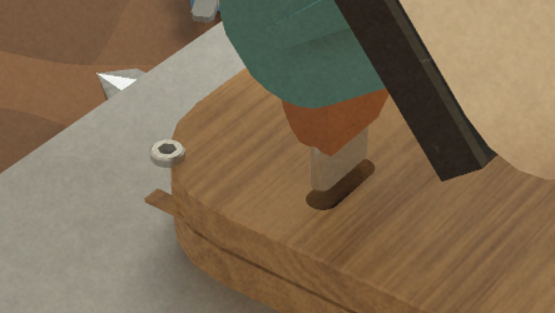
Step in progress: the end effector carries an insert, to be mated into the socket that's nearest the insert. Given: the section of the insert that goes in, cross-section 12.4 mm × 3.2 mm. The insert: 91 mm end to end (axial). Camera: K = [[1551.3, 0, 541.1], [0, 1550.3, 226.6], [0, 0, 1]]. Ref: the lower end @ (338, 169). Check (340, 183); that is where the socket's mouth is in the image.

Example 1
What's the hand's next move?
It's lined up and straight, so guide it straight in.
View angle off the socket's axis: 51°
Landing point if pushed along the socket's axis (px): (338, 182)
